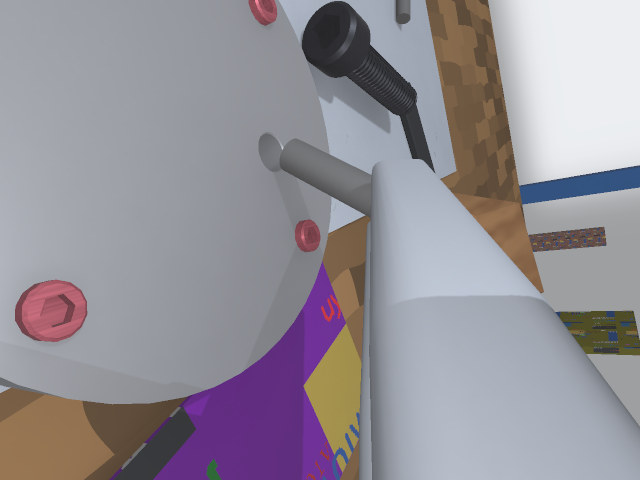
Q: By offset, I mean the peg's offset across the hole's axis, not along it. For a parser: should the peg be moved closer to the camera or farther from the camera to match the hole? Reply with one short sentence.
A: It should be moved closer to the camera.
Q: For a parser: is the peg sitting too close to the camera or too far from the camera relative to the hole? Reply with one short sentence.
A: It is too far from the camera.
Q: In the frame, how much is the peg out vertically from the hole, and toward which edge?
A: 1 mm, toward the bottom edge
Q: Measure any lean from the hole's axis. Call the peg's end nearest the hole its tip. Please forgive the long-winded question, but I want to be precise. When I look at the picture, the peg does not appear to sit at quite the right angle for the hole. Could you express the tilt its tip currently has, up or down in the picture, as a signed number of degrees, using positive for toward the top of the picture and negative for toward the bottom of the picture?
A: +34°
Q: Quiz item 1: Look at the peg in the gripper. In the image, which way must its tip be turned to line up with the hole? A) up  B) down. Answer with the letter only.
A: B
